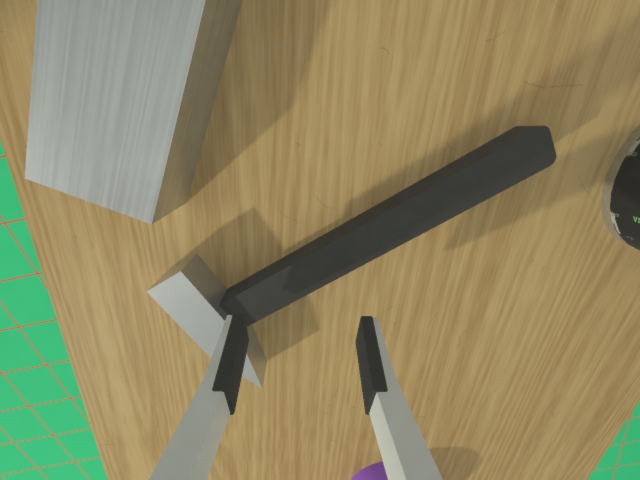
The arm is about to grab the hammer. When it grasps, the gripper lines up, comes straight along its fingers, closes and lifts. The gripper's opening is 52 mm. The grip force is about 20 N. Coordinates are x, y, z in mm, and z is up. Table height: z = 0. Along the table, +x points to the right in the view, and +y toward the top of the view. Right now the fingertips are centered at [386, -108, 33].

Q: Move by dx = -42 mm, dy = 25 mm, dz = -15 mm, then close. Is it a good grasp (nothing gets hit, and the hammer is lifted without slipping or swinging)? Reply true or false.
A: false
